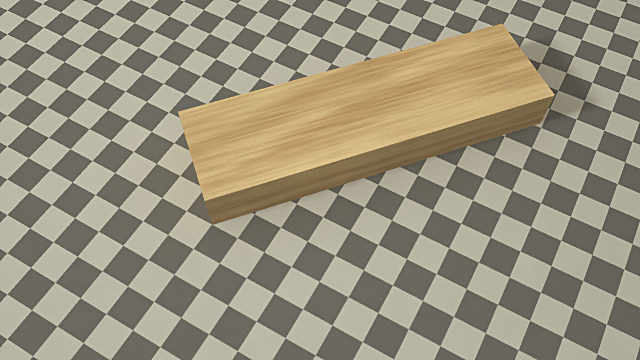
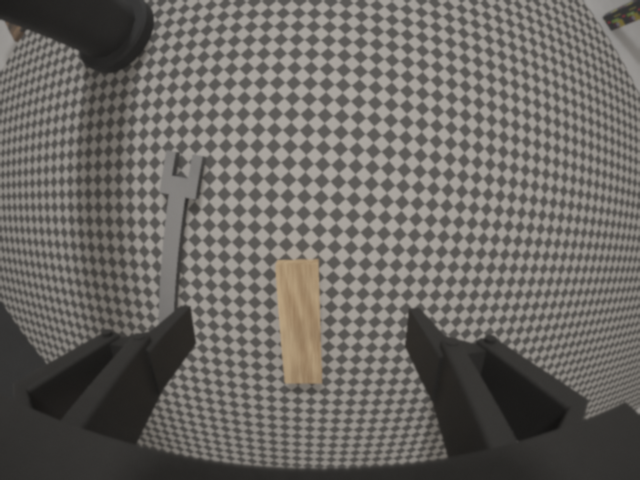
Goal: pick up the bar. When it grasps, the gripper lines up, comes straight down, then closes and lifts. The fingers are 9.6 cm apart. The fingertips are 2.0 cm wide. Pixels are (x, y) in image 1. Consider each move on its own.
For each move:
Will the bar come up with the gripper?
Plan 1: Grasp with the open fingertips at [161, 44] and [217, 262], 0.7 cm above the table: Yes.
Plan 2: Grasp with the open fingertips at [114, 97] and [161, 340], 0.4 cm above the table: No.
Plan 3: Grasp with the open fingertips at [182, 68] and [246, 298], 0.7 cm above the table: Yes.
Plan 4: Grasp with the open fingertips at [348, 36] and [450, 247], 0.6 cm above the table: Yes.
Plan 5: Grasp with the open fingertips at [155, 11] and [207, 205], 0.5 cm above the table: No.
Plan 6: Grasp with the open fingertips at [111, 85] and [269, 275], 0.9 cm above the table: No.
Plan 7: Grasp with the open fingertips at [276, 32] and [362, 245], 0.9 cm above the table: Yes.
